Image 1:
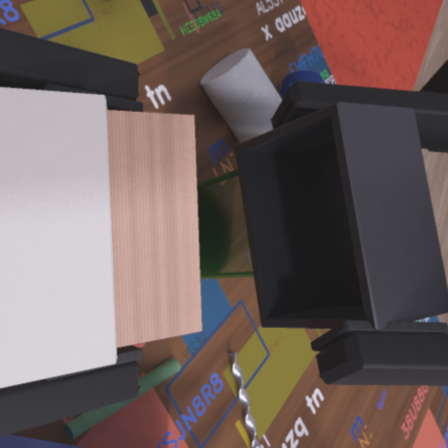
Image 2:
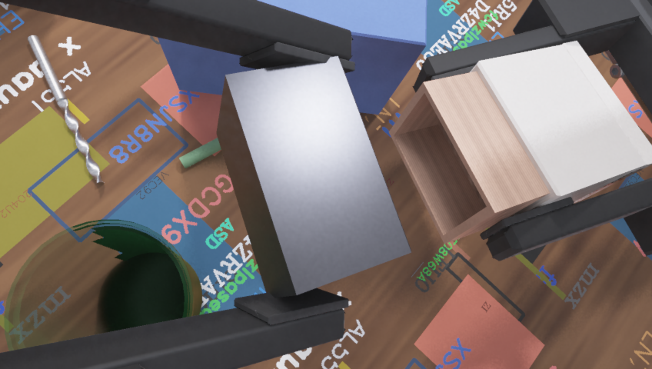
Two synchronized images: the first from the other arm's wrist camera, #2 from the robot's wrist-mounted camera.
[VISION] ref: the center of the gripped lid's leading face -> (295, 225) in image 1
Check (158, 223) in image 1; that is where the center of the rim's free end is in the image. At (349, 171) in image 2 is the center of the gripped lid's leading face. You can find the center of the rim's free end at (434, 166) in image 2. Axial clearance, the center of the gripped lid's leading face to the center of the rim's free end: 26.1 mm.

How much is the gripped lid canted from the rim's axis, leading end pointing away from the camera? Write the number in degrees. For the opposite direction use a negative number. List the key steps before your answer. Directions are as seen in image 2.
Leading end at (349, 171)
20 mm back along its center line: (260, 195)
If it were straight, that would be at (260, 195)
The difference has a component of 0.0 px away from the camera
At about 1.08 px/mm, that's 0.0 / 1.08 = 0.0 mm
Its tail end leans asin(0.0 / 20) = 0° that way
Answer: 0

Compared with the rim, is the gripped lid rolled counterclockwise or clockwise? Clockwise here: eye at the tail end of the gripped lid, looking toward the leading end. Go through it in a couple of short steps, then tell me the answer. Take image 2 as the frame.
Across its leading end, its midline runs from (319, 89) to (381, 259)
Matched to the rim, that would run from (316, 96) to (387, 256)
So it's rolled about 10° clockwise
Answer: clockwise

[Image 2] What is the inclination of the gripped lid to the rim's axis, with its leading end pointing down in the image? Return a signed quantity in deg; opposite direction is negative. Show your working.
Leading end at (349, 171)
20 mm back along its center line: (260, 195)
If it were straight, that would be at (260, 195)
The difference has a component of 0.0 px up in the image
At about 5.03 px/mm, that's 0.0 / 5.03 = 0.0 mm
Its tail end leans asin(0.0 / 20) = 0° that way
Answer: 0

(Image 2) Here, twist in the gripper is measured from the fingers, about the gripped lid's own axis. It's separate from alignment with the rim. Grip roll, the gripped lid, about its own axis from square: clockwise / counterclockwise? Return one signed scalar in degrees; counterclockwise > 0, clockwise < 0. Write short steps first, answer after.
Across its leading end, its midline runs from (319, 89) to (381, 259)
Square in the fingers, that would run from (328, 79) to (369, 258)
So it's rolled about 17° counterclockwise
Answer: 17

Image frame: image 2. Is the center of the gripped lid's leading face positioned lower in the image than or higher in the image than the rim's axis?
higher

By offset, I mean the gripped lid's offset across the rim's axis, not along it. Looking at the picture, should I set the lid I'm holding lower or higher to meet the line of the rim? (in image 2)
lower

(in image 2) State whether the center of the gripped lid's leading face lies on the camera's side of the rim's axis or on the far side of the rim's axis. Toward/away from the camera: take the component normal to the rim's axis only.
camera's side

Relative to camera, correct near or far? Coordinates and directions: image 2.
Far
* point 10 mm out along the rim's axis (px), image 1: (202, 220)
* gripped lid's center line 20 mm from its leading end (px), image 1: (361, 220)
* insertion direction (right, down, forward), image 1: [-0.87, 0.05, -0.50]
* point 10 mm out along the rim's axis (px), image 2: (401, 176)
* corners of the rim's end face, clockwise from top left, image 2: (423, 82), (495, 212), (444, 244), (388, 132)
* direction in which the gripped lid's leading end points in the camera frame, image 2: [0.90, -0.25, 0.36]
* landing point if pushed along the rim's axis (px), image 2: (446, 144)
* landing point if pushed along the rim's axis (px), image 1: (186, 233)

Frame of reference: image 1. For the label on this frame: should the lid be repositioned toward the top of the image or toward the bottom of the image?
Top

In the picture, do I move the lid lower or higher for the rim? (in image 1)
Move it higher in the picture.
